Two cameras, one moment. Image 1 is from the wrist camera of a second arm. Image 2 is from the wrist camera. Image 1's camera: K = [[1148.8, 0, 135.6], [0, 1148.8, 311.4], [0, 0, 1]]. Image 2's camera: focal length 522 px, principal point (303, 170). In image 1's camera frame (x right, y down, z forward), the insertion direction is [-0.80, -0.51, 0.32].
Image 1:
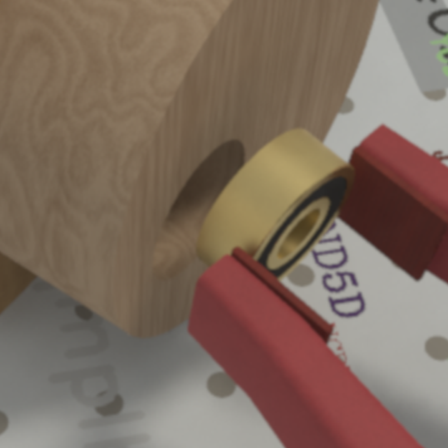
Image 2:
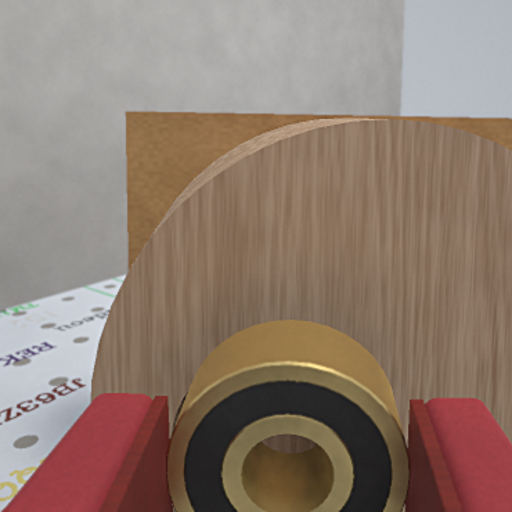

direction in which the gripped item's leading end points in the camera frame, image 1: [-0.70, -0.64, 0.32]
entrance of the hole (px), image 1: (200, 211)
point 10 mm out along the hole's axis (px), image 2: (270, 471)
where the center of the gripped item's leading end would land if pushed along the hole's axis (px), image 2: (284, 384)
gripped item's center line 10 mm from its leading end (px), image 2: (288, 459)
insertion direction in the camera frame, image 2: [-0.14, -0.10, 0.99]
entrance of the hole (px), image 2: (267, 437)
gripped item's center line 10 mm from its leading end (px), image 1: (287, 224)
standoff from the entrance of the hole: 11.4 mm

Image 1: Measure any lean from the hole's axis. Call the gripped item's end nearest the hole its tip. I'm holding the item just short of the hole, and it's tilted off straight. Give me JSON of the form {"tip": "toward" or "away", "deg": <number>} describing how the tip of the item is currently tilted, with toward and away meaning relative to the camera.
{"tip": "away", "deg": 2}

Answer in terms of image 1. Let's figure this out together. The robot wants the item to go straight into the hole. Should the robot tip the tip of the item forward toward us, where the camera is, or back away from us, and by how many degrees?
Forward toward us, 2 degrees.
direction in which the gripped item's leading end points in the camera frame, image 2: [0.01, -0.17, 0.98]
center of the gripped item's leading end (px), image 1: (253, 196)

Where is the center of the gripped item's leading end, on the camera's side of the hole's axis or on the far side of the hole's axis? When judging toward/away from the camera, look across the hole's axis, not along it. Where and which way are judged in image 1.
camera's side
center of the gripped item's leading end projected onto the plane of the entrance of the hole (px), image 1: (211, 172)

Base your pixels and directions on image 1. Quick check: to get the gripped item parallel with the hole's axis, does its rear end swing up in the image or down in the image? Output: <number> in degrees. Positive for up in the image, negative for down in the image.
9
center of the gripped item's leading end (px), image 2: (290, 417)

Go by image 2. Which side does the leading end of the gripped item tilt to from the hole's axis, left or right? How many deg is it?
right, 9°

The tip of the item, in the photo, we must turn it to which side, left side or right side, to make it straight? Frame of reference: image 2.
left
